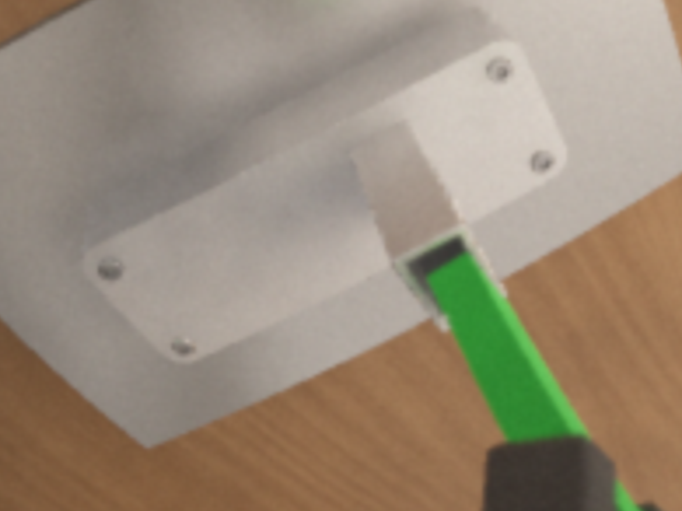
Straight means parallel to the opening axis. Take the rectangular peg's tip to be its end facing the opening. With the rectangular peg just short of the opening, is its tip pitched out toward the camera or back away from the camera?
Back away from the camera
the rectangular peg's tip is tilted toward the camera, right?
no
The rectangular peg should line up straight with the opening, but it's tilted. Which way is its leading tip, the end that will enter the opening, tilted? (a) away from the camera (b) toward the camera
a
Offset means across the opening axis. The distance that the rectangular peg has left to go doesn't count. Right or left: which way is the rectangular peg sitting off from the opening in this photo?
right
